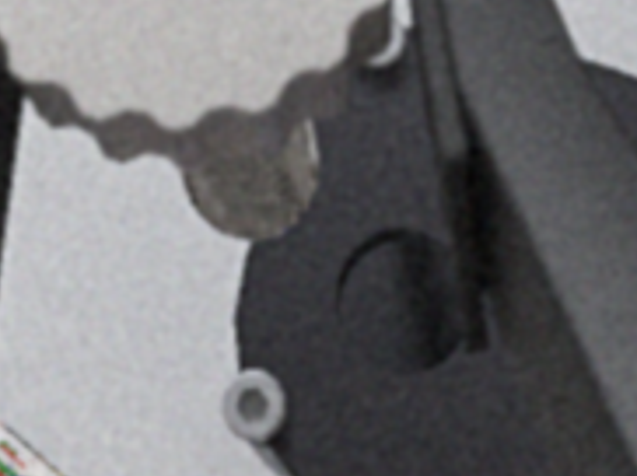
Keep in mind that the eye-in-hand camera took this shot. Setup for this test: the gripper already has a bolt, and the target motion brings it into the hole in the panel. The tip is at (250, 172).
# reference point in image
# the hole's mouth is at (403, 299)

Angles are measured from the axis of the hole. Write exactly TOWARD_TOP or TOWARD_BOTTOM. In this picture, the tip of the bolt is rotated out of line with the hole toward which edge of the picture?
TOWARD_BOTTOM
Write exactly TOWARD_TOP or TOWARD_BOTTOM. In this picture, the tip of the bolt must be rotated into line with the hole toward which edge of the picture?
TOWARD_TOP
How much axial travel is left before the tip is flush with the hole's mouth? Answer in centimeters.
Can't tell exactly from nearly end-on: about 0.3 to 2.4 cm. A side view would help.
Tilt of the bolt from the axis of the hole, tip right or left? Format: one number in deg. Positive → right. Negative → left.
-1
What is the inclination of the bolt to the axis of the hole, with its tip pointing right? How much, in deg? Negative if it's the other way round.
-1
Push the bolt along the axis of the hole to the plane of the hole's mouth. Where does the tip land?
(270, 222)
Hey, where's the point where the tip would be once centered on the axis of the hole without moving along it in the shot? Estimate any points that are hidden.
(397, 256)
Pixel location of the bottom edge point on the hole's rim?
(407, 374)
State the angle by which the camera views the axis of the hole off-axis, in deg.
9
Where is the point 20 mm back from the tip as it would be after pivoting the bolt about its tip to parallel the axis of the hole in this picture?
(227, 114)
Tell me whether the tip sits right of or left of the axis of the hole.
left
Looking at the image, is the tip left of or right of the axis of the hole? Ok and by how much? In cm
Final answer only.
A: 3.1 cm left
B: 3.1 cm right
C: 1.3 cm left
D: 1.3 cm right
C
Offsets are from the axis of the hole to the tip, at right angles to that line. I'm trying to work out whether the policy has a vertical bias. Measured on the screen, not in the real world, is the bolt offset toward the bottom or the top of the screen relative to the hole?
Top
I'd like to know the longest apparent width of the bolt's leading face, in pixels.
135
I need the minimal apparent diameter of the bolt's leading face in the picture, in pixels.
129
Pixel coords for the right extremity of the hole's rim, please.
(471, 298)
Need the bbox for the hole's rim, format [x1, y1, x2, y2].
[336, 227, 470, 374]
